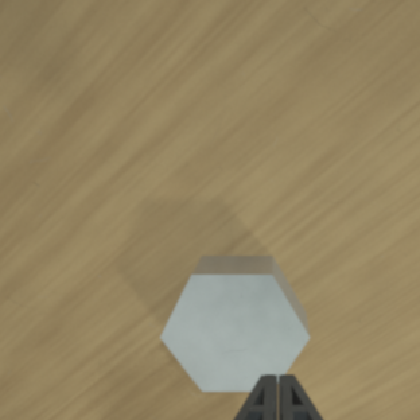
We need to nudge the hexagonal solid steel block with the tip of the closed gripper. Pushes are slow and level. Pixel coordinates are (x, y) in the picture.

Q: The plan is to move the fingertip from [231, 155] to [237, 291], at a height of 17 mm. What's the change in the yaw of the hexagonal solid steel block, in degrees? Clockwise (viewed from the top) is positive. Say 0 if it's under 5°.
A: 0

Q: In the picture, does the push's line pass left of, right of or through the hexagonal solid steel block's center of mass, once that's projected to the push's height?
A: Through it

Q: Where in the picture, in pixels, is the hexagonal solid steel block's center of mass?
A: [237, 324]

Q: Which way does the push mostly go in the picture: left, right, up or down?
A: down
